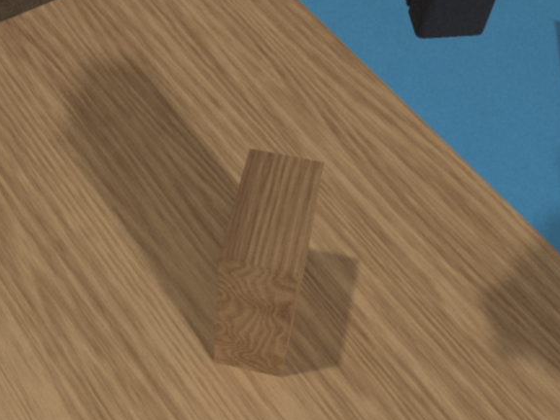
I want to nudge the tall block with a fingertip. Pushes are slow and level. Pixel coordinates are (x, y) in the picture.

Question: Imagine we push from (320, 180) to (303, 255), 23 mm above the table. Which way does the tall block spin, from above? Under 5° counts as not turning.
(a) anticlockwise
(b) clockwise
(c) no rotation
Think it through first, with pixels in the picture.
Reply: In the picture, it goes mostly down.
The center of mass is at (265, 267). Projected to the push's height, it's at (263, 284).
The push's line passes right of the center of mass.
Pushing down, right of the center of mass, turns it clockwise.
Answer: b
